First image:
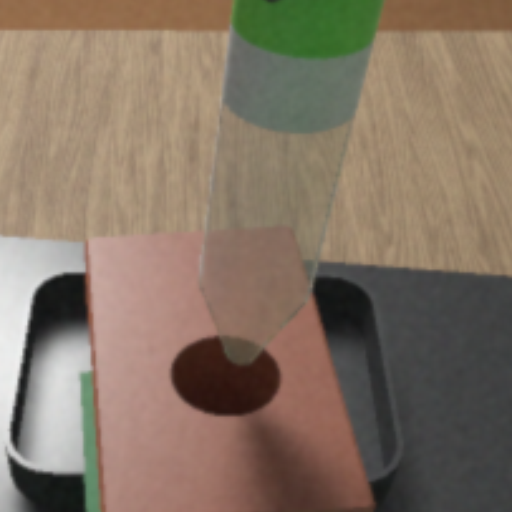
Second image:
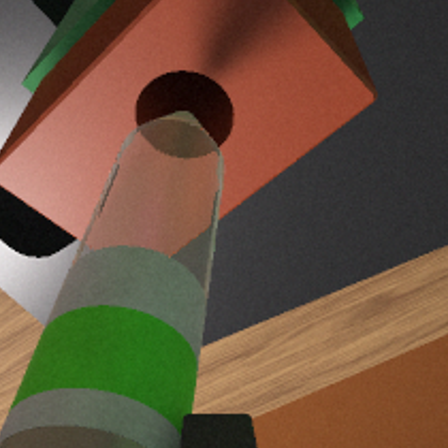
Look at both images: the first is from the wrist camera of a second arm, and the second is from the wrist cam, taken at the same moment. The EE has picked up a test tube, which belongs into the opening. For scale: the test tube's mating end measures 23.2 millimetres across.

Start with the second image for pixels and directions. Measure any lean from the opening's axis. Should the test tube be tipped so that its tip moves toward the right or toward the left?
Its tip should move toward the left.
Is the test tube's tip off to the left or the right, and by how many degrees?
The right, 4°
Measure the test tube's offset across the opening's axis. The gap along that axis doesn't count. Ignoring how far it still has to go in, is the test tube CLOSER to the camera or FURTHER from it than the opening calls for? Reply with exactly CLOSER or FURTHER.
CLOSER
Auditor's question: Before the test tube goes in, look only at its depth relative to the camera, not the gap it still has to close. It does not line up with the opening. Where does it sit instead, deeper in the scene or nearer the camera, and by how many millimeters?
Nearer the camera, 4 mm
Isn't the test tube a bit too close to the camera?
Yes
